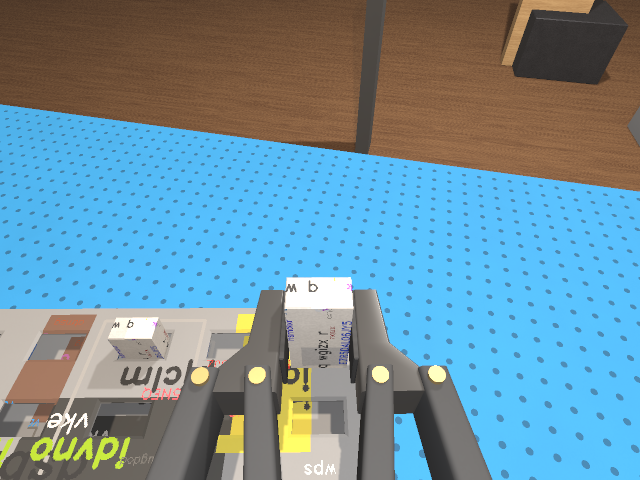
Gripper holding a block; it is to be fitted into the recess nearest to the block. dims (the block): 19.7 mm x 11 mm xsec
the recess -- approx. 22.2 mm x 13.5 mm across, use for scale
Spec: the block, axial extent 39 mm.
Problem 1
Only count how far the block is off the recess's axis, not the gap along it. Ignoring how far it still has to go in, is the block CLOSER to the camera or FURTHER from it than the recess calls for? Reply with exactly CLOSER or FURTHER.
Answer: FURTHER
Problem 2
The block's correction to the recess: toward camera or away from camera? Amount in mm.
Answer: Toward camera, 7.8 mm.
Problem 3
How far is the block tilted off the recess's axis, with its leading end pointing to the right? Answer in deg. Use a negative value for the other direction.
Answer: 0
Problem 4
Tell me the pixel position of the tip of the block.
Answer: (318, 353)
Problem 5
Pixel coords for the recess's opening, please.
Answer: (318, 416)
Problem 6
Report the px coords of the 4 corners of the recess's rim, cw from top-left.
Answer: (292, 400), (343, 399), (344, 433), (291, 433)
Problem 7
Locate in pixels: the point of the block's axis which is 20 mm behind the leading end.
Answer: (318, 325)
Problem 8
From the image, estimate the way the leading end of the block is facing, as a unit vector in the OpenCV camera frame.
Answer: [-0.01, 0.70, 0.71]
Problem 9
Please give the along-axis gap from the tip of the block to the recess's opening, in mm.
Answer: 41.8
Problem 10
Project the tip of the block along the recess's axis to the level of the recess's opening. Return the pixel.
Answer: (318, 397)
